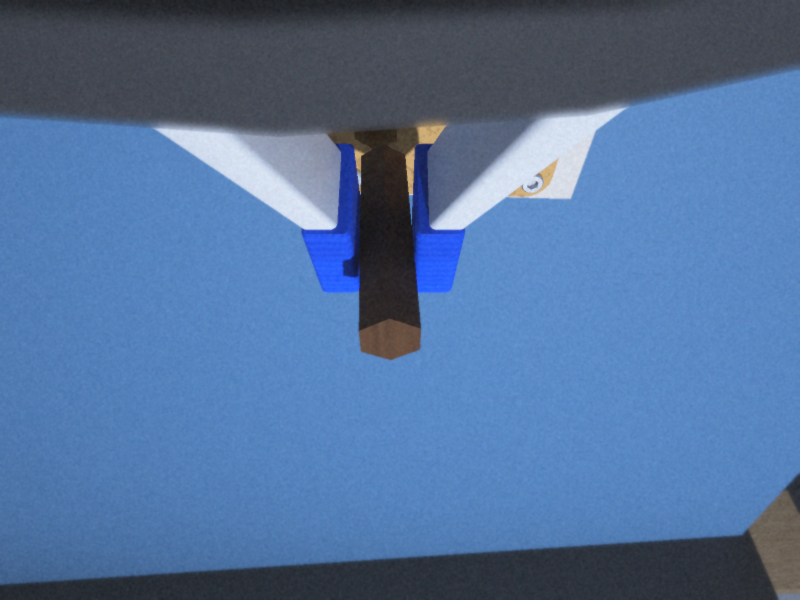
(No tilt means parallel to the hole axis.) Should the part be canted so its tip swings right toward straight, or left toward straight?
Right
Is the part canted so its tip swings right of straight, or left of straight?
Left
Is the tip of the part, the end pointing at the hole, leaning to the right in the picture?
No
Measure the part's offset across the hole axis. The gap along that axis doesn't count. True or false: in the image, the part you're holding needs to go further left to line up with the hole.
True
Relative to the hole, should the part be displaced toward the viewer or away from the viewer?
Toward the viewer
